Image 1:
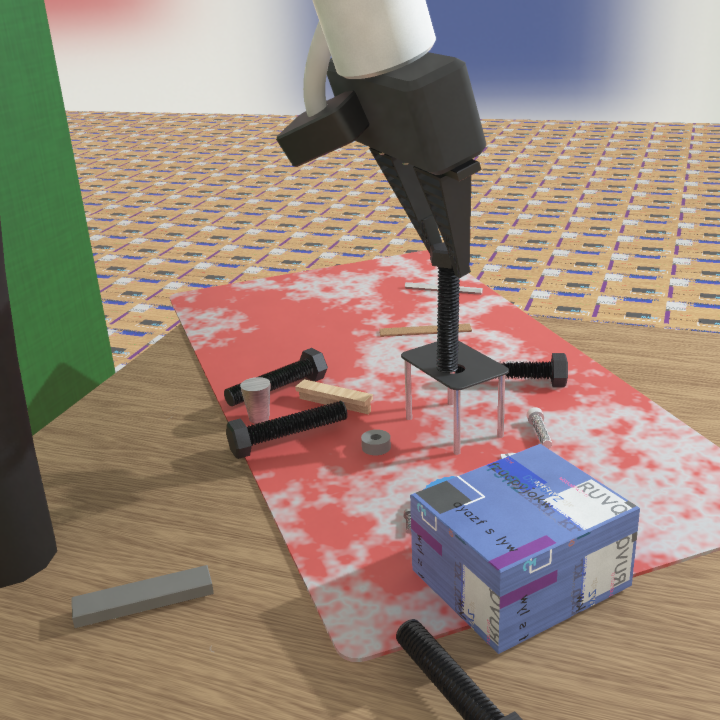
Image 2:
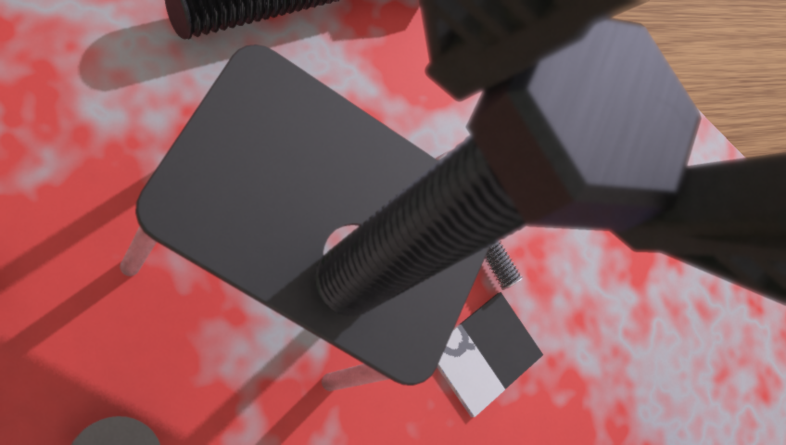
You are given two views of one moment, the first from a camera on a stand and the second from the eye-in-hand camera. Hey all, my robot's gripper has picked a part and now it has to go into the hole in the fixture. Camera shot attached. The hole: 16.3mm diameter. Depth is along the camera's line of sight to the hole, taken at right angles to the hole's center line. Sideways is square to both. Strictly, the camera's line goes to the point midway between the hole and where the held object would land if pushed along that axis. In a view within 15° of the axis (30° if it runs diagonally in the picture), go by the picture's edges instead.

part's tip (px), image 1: (447, 368)
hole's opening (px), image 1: (454, 368)
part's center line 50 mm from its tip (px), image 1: (448, 304)
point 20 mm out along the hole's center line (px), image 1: (454, 343)
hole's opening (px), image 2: (358, 259)
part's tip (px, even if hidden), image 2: (348, 281)
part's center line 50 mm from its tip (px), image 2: (454, 209)
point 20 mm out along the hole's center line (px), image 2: (394, 238)
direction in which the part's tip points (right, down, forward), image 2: [-0.40, 0.29, 0.87]
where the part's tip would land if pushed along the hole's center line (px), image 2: (345, 282)
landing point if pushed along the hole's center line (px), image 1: (447, 370)
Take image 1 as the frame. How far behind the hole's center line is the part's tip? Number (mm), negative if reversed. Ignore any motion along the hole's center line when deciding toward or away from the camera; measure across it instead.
-3.5
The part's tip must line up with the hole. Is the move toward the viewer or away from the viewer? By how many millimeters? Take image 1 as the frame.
away, 3.5 mm
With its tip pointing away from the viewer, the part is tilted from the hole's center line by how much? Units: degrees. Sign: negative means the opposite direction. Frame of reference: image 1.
-2.5
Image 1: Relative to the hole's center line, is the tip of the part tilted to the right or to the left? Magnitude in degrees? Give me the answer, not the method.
left, 1.3°
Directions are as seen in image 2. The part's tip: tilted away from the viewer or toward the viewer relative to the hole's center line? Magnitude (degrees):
toward, 1.5°
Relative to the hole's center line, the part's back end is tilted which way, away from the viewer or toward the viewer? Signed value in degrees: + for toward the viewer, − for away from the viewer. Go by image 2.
-1.5
